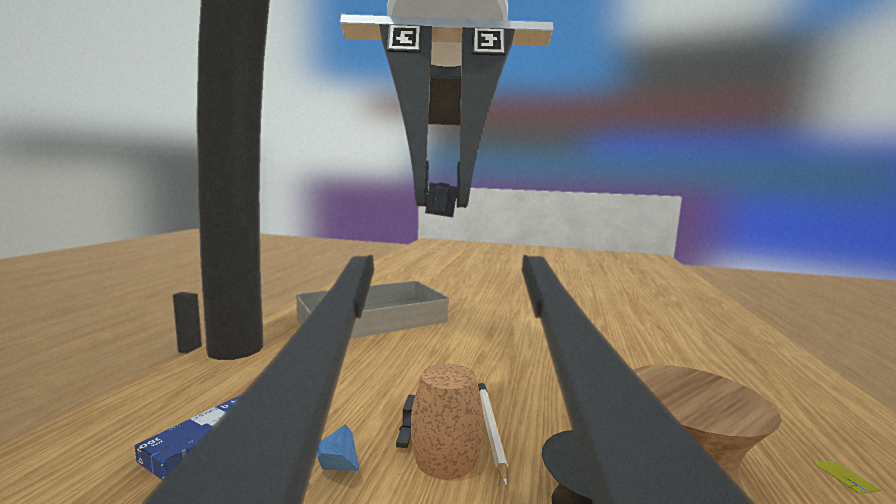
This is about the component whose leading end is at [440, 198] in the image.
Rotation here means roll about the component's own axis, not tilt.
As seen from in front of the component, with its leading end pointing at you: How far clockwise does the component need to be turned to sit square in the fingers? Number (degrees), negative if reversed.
-7
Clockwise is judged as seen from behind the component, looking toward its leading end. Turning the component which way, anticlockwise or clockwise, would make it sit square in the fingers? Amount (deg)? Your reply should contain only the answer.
Clockwise, 7°
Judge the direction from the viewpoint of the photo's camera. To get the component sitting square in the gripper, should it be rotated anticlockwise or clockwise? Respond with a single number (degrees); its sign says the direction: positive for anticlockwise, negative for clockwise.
+7
